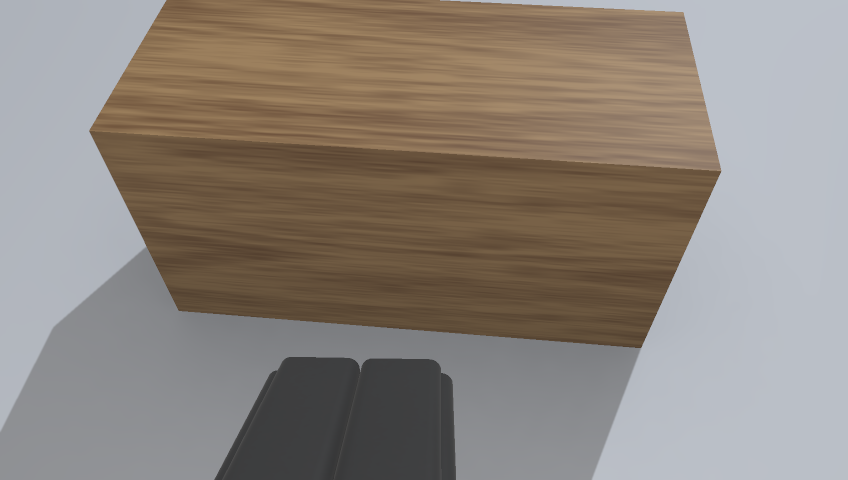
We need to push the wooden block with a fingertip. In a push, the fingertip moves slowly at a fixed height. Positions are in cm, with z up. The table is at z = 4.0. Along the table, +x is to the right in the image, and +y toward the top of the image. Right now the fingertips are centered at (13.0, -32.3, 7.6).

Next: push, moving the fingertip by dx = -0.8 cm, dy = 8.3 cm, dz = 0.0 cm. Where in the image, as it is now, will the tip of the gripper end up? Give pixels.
(347, 70)

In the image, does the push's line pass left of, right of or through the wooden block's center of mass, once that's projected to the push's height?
Left of it

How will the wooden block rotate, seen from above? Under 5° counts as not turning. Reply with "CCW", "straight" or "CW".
CW

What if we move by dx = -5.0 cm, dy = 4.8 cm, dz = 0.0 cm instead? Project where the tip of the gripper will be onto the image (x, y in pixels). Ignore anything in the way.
(102, 191)

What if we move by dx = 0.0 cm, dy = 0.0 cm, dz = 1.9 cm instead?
(350, 379)

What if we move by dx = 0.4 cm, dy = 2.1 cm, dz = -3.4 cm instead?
(402, 414)
